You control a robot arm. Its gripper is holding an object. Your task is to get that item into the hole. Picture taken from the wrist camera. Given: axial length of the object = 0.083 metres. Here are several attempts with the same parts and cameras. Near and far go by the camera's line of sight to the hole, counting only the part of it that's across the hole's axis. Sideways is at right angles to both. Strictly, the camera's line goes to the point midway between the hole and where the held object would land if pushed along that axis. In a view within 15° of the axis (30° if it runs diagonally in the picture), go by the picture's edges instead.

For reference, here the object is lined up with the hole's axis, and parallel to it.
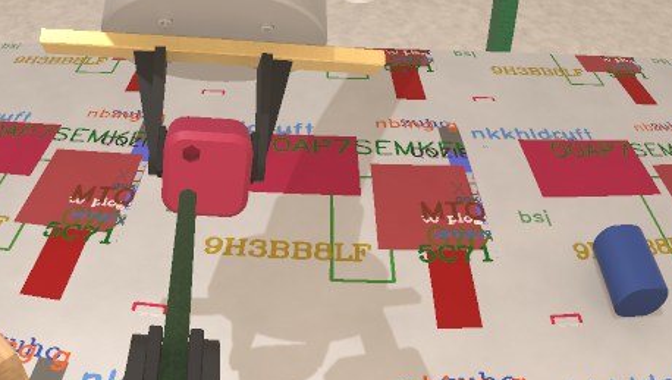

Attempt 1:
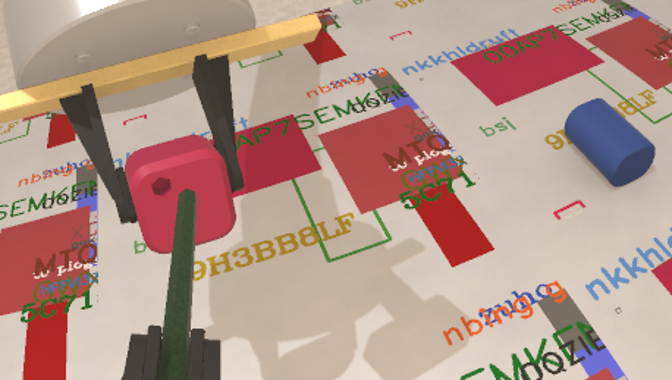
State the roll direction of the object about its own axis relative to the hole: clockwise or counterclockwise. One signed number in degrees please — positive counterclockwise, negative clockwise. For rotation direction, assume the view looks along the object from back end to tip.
-0.7
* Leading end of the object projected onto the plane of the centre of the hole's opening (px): (181, 184)

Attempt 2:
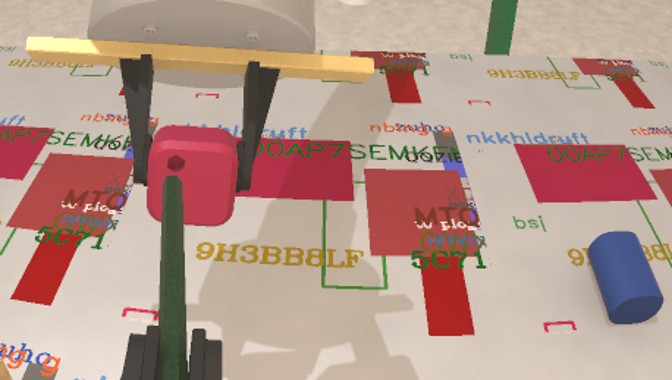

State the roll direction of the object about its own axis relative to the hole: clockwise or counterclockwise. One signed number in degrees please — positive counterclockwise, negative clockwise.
-21.4

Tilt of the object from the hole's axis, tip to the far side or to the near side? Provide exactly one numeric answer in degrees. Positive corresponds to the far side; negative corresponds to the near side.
-3.4

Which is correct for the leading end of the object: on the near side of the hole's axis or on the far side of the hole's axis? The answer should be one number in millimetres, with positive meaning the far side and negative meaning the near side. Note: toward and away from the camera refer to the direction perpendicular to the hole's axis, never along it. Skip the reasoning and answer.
-6.5
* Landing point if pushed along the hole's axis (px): (177, 144)

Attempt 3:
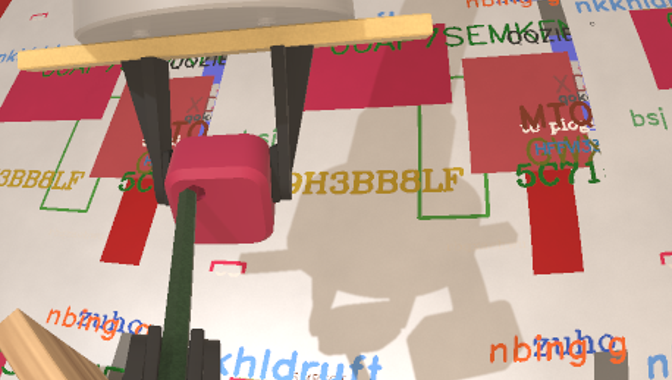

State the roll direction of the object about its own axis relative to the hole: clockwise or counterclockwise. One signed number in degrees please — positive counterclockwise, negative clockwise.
-4.2

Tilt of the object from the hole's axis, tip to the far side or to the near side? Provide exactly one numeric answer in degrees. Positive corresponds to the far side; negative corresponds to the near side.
18.2

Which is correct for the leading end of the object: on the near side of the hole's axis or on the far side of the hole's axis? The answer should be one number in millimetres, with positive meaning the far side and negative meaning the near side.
1.1
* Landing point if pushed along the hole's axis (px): (188, 194)

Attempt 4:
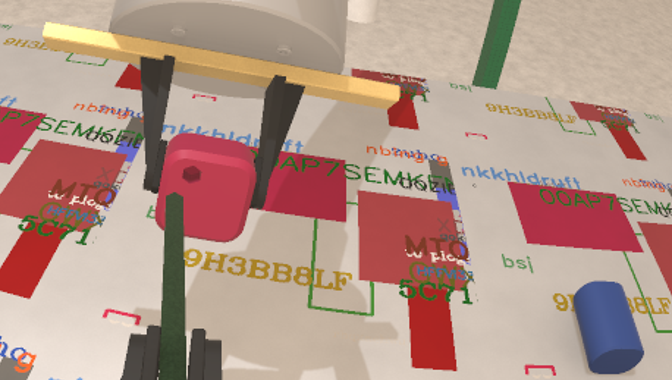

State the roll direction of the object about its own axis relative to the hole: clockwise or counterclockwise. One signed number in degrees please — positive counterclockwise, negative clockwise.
6.7

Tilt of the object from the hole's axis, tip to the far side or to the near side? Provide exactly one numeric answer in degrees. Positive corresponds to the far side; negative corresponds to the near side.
1.6

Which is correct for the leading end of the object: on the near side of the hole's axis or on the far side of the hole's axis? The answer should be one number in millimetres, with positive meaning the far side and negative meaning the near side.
-0.4
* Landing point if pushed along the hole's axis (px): (177, 172)

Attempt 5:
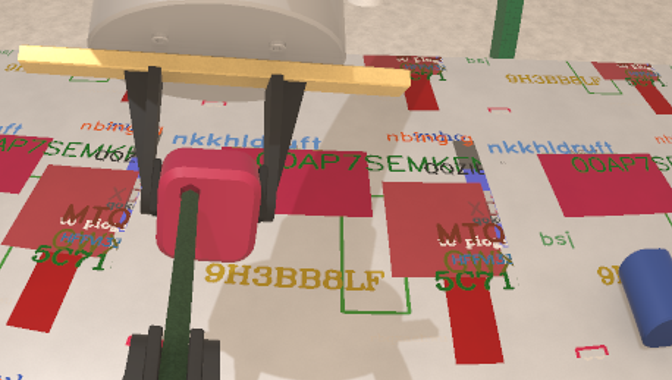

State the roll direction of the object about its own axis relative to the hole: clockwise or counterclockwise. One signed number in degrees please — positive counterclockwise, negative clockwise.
-0.1

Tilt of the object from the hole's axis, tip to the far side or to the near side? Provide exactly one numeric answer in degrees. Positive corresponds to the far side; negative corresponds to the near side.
0.3

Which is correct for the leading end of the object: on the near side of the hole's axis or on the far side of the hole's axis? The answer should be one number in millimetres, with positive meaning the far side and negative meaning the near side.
0.4
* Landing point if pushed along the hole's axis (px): (190, 195)

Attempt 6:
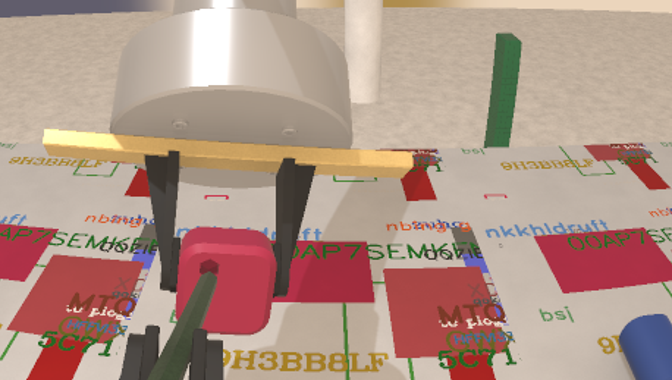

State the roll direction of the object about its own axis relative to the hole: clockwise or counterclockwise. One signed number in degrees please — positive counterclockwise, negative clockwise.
0.0

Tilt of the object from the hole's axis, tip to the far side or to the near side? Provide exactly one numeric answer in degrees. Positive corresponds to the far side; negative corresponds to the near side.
12.8

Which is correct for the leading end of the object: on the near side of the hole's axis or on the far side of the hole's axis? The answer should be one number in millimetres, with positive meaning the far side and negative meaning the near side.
1.1
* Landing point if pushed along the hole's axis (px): (208, 272)
